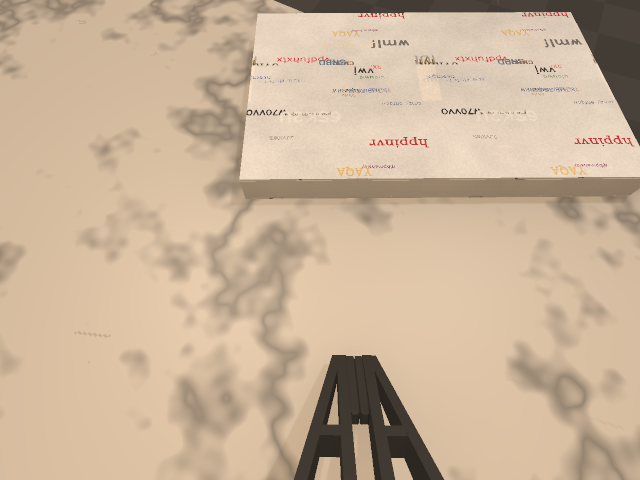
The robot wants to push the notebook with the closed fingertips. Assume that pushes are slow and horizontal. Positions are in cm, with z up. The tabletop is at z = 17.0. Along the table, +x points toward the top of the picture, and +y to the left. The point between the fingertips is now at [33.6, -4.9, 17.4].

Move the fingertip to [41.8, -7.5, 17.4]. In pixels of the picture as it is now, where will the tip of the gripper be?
[409, 147]

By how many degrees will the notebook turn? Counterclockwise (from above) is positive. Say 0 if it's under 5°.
0
